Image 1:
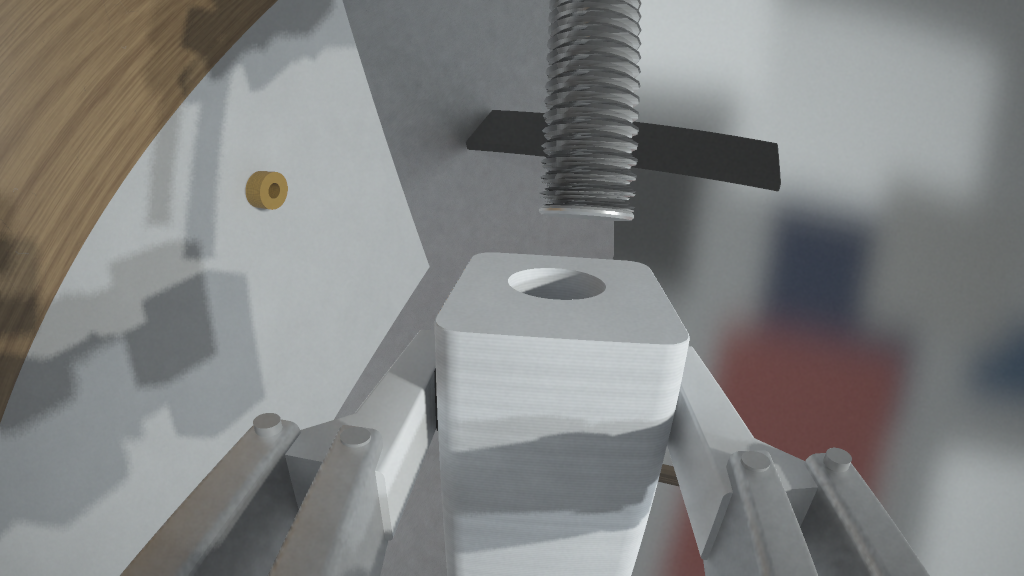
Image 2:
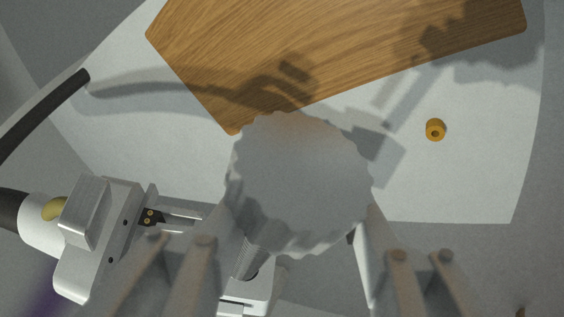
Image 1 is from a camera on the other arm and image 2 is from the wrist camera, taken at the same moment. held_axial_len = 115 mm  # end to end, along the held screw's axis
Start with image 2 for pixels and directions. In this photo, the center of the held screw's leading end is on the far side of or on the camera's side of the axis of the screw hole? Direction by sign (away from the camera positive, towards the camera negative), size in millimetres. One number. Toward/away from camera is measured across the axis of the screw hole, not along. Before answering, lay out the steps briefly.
Image 2: leading end at x=240, y=267, screw hole at x=244, y=267
Image 1: leading end at x=586, y=217, screw hole at x=557, y=282
Let g be the gap along the axis, d the offset away from image 2's camera, and s the offset to the right in image 2
s ≈ -2.7 mm
In image 2 it looks 0.4 mm out along the axis: 0.32 g + 0.95 d + 0.02 s = 0.4
In image 1 it looks 13.5 mm out along the axis: 0.95 g - 0.09 d + 0.3 s = 13.5
Solving: g = 14.6 mm, d = -4.5 mm
So: -4.5
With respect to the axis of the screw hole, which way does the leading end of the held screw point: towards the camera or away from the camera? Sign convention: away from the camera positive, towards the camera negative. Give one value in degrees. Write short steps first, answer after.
Leading end at x=240, y=267
50 mm back along its center line: x=258, y=241
If it were straight, that would be at x=236, y=236
The difference has a component of 6.2 px towards the camera
At about 1.8 px/mm, that's 6.2 / 1.8 = 3.4 mm
Its rear end leans asin(3.4 / 50) = 4° that way, so its leading end points away from the camera
So: 4
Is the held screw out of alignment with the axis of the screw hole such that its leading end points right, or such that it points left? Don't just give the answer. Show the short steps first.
Leading end at x=240, y=267
50 mm back along its center line: x=258, y=241
If it were straight, that would be at x=236, y=236
The difference has a component of 21.7 px right
At about 2.0 px/mm, that's 21.7 / 2.0 = 10.8 mm
Its rear end leans asin(10.8 / 50) = 12° that way, so its leading end points left
So: left
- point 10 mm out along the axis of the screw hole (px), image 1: x=560, y=236
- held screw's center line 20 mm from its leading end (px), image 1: x=591, y=120
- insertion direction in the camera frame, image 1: [-0.04, 0.94, 0.33]
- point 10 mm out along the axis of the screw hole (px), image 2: x=244, y=263
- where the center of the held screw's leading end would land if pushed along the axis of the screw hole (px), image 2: x=241, y=273
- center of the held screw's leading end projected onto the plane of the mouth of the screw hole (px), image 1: x=580, y=286
